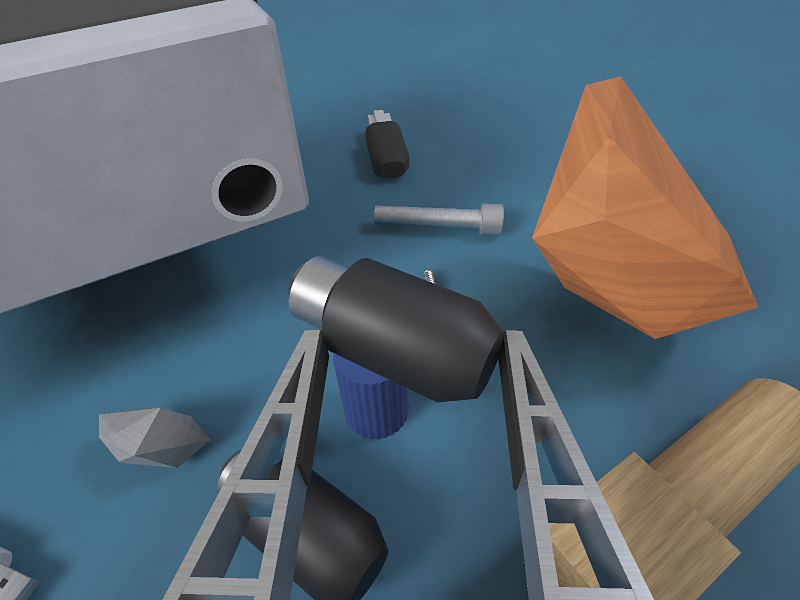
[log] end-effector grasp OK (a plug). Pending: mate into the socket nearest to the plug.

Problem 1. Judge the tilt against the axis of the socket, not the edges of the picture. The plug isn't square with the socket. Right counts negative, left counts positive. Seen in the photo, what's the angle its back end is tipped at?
-31°
